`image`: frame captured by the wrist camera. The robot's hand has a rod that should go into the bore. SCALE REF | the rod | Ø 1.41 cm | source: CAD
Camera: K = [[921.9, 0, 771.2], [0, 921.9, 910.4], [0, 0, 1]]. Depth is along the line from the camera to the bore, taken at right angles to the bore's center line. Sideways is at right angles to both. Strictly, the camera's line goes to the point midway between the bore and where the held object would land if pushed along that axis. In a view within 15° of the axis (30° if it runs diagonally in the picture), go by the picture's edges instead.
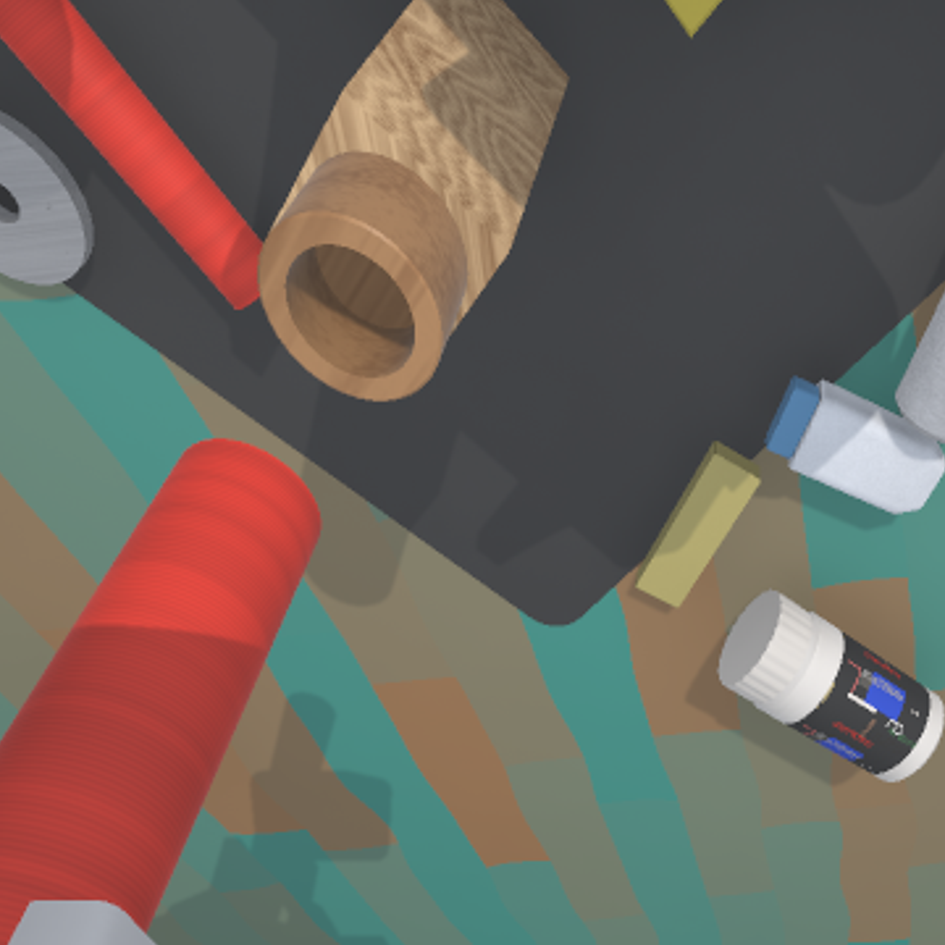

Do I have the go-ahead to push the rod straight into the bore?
Yes. It's lined up and straight, so guide it straight in.

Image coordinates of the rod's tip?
[250, 503]

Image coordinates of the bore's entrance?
[351, 314]

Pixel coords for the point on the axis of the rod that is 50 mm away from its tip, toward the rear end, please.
[54, 876]

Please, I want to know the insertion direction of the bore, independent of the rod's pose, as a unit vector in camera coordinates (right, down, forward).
[-0.02, -0.82, 0.57]

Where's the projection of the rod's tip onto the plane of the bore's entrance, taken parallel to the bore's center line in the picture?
[350, 314]

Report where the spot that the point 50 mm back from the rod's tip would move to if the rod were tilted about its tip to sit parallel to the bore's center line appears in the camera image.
[52, 876]
